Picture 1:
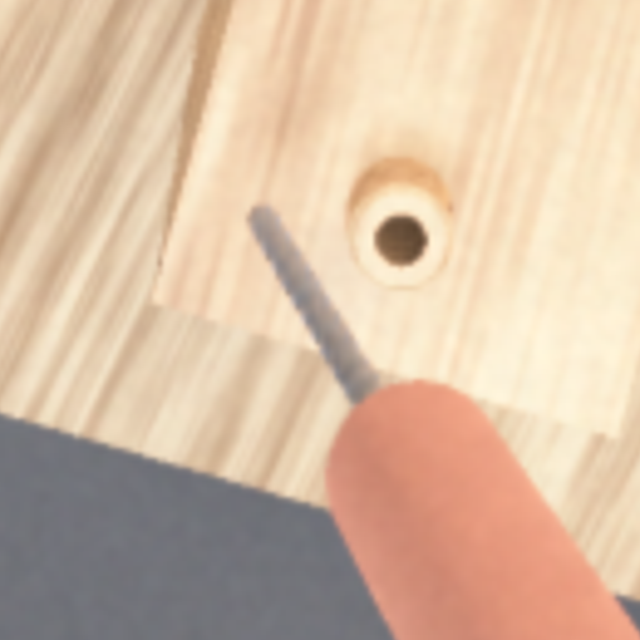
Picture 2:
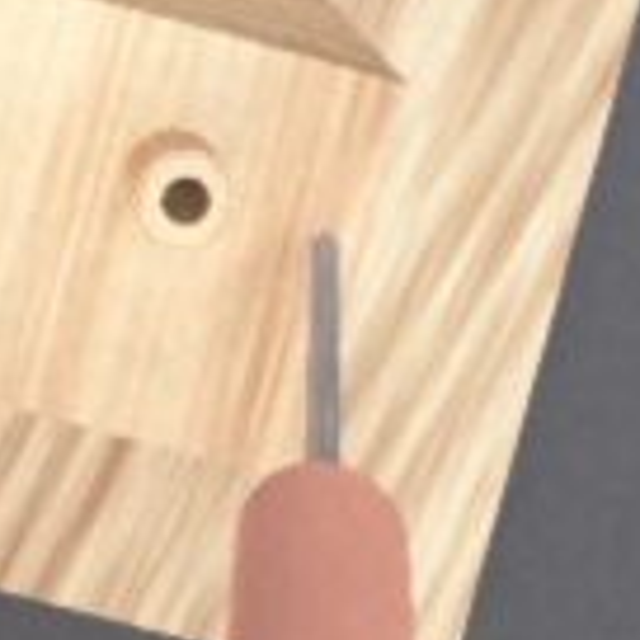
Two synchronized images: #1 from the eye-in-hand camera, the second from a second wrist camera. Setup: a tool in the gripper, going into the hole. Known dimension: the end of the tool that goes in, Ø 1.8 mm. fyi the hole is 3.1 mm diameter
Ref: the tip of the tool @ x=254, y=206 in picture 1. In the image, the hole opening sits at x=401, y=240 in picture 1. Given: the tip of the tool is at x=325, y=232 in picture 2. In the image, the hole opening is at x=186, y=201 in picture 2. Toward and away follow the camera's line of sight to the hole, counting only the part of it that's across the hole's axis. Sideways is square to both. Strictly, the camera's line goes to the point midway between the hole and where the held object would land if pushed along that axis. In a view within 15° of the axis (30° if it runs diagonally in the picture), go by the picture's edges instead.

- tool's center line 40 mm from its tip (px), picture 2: x=321, y=532

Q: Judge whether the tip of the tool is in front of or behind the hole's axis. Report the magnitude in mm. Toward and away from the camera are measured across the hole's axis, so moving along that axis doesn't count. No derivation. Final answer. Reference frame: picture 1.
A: in front, 2 mm

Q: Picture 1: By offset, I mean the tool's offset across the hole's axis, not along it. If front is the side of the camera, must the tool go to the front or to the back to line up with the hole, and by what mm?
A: To the back, 2 mm.

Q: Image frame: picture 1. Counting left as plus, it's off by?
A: 8 mm
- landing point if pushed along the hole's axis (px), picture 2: x=325, y=231
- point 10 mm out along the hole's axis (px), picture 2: x=213, y=252

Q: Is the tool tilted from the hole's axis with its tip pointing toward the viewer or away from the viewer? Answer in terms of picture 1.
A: away

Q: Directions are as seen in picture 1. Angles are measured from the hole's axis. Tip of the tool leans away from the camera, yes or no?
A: Yes
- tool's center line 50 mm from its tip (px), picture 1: x=461, y=551
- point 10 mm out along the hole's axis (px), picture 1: x=404, y=306

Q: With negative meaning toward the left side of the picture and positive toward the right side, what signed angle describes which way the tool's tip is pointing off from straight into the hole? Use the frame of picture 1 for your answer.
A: -12°

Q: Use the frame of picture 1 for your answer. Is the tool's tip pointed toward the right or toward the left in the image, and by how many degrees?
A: Toward the left, 12°
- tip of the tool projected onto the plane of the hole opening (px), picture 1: x=254, y=205
